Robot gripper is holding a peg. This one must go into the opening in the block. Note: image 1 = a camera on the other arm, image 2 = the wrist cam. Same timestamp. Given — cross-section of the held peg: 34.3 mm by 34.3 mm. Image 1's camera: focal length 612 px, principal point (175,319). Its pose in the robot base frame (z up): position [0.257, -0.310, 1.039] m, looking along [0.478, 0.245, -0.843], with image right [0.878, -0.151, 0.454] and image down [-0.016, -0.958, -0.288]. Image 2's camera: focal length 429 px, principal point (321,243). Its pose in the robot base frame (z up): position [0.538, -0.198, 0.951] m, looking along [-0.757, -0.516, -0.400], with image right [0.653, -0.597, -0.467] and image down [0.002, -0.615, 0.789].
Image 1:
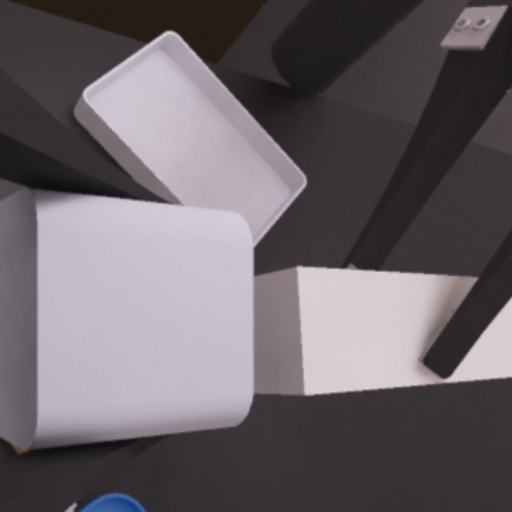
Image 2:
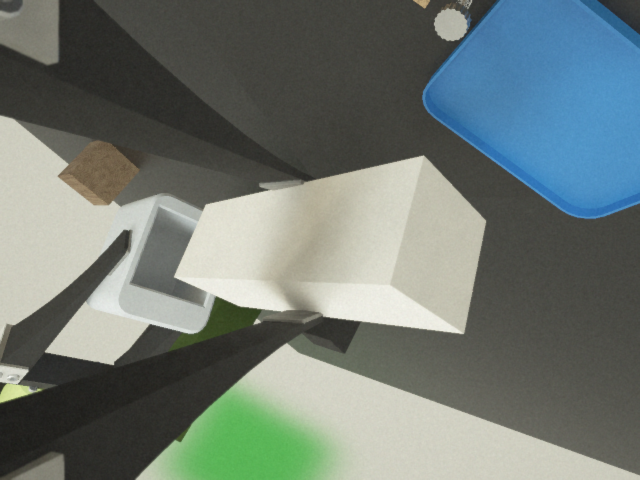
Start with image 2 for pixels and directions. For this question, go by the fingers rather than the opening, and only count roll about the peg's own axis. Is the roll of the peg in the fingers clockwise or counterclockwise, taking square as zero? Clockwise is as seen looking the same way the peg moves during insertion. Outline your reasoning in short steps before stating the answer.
Across its tip, its midline runs from (208,292) to (236,222)
Square in the fingers, that would run from (224,294) to (222,218)
So it's rolled about 26° clockwise
=> clockwise
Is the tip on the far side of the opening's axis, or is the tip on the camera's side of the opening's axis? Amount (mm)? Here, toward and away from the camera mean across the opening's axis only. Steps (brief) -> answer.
Image 2: tip at (223,256), opening at (183,257)
Image 1: tip at (259,334), opening at (174,318)
Let g be the gap along the axis, d the offset away from image 2's camera, and s the offset downward in image 2
s ≈ 0.2 mm
In image 2 it looks 17.1 mm out along the axis: 0.42 g + 0.91 d = 17.1
In image 1 it looks 24.6 mm out along the axis: 0.85 g - 0.19 d + 0.49 s = 24.6
Solving: g = 29.9 mm, d = 5.0 mm
=> far side, 5.0 mm
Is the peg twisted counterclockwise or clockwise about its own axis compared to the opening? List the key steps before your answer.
Across its tip, its midline runs from (208,292) to (236,222)
Matched to the opening, that would run from (211,293) to (234,221)
So it's rolled about 5° clockwise
=> clockwise
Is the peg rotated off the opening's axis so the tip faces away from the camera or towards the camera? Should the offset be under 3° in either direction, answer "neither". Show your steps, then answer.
If it were straight, the peg would be seen about 30° from end-on
It's seen about 30° from end-on
Its rear end leans 30 - 30 = 0°
=> neither
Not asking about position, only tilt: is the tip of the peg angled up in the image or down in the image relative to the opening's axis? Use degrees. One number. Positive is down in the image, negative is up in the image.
0
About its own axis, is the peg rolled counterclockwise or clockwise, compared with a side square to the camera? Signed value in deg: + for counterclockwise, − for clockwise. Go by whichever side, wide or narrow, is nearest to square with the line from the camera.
-27
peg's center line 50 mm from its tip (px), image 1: (377,332)
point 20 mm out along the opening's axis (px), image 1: (236,318)
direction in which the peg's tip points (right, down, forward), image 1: [-0.85, 0.00, -0.52]
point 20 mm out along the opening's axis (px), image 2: (202,257)
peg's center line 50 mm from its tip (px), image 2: (293,254)
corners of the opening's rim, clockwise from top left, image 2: (160,206), (226,236), (204,305), (131,282)
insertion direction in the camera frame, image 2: [-0.68, 0.04, 0.73]
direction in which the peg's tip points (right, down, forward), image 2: [-0.68, 0.04, 0.73]
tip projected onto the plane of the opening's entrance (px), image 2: (192,257)
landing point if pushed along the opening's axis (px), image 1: (171,335)
